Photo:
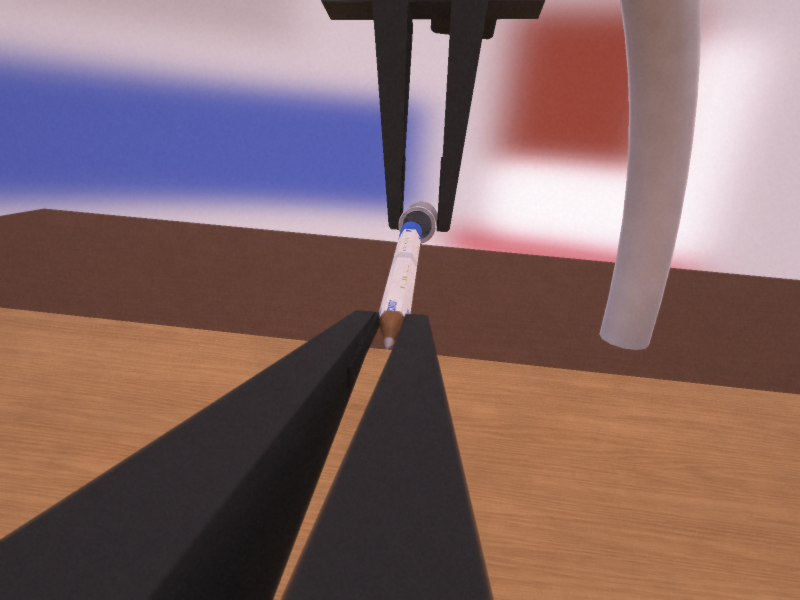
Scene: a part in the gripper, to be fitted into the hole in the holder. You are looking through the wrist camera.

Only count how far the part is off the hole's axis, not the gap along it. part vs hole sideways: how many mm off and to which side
1.8 mm, left
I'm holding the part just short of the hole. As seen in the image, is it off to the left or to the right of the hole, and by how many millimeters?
To the left, 1.8 mm
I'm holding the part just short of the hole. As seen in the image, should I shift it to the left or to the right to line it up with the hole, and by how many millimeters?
To the right, 1.8 mm
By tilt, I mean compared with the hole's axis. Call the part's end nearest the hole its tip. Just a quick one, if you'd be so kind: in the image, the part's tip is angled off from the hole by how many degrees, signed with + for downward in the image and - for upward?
-12°
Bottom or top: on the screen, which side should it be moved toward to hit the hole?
top
